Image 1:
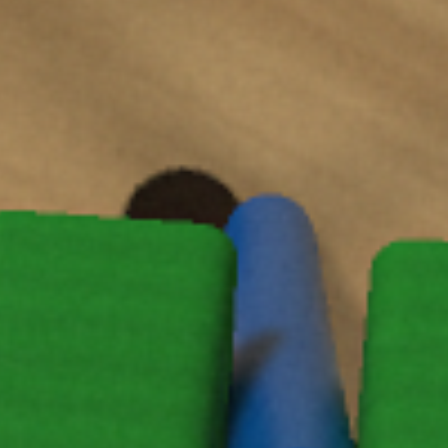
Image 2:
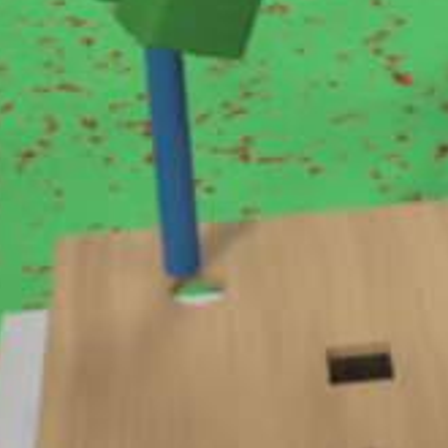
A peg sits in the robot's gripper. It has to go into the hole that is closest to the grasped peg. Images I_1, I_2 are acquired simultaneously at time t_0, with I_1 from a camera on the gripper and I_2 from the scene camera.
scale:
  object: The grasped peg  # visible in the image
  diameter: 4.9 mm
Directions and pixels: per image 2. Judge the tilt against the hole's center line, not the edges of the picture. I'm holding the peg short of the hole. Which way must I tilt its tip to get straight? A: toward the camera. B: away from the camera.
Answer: B

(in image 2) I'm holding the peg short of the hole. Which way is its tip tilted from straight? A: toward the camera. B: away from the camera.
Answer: A

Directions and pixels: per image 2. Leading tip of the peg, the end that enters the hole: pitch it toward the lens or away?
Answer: Away

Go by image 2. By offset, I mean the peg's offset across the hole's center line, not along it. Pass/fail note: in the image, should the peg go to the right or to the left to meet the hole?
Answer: To the right

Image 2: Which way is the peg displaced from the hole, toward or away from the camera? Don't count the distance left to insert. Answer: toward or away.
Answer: away

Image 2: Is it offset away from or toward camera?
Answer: Away

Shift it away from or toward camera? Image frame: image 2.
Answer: Toward
